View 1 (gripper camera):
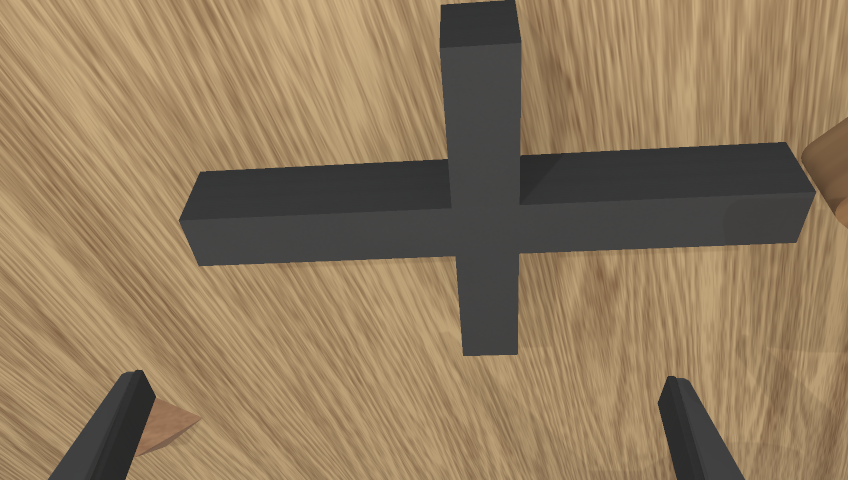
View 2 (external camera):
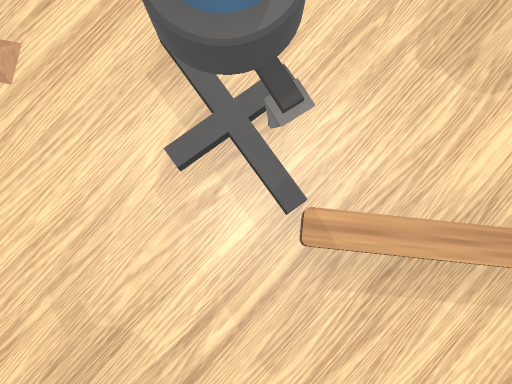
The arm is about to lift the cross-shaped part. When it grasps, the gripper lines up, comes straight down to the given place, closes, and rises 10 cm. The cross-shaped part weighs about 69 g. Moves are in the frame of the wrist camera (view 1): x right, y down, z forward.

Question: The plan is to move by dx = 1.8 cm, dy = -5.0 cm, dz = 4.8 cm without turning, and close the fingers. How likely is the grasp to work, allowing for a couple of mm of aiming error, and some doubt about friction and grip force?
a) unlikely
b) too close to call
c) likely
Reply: b
